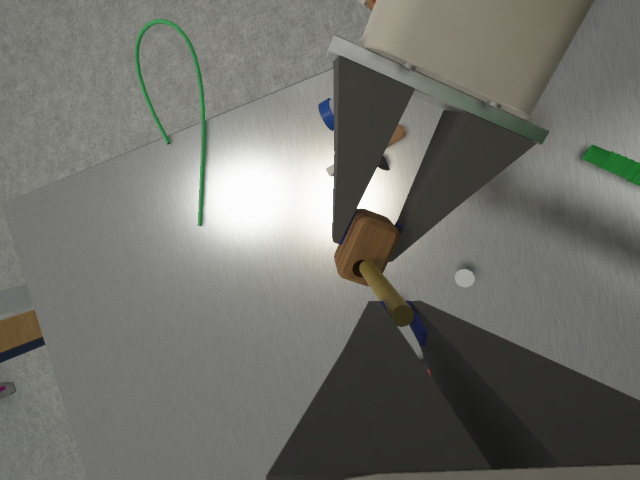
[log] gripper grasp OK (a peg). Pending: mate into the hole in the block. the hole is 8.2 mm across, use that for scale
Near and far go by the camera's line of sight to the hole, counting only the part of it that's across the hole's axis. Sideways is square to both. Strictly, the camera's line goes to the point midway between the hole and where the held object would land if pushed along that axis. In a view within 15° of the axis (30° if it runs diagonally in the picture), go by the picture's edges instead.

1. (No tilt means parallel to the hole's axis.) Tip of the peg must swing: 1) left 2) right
2
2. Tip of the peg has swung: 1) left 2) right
1
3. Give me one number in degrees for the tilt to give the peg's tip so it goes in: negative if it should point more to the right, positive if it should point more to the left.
-4°
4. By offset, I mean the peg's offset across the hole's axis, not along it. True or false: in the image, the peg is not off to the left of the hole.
True
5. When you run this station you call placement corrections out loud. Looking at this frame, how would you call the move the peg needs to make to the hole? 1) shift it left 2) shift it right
1
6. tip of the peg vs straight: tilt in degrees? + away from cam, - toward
+6°
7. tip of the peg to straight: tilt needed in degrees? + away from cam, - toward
-6°
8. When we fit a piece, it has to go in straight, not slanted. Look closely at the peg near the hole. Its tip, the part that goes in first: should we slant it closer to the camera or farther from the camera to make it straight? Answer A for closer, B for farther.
A
